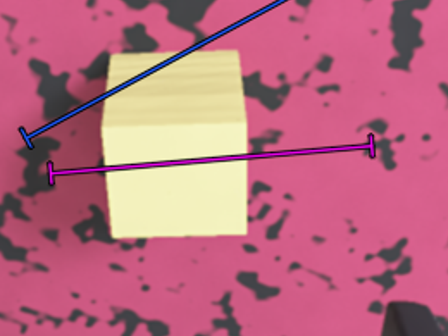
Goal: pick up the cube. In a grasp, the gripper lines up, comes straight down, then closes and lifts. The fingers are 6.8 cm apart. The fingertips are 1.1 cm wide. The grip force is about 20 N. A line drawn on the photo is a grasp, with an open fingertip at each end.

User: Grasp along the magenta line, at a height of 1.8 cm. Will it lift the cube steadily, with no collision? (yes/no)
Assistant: yes
